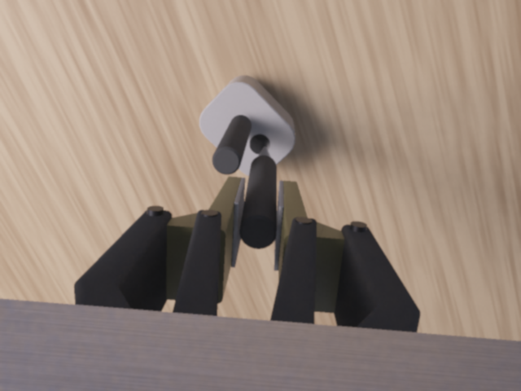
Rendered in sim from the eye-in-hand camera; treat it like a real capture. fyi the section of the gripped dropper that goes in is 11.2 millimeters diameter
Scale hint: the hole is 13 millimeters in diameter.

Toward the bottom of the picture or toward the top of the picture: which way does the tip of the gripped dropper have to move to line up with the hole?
Down

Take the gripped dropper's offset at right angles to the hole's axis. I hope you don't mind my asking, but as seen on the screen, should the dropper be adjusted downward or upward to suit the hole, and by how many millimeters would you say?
Downward, 2.0 mm

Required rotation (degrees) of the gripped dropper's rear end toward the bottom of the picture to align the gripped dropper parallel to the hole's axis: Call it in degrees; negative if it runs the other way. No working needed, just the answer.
0

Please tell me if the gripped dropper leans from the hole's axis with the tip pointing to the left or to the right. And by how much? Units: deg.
Left, 1°
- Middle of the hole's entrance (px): (259, 144)
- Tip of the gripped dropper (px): (265, 148)
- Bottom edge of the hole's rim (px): (259, 154)
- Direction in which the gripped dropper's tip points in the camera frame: [0.03, -0.36, 0.93]
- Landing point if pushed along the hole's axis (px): (266, 141)
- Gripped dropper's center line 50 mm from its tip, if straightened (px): (261, 176)
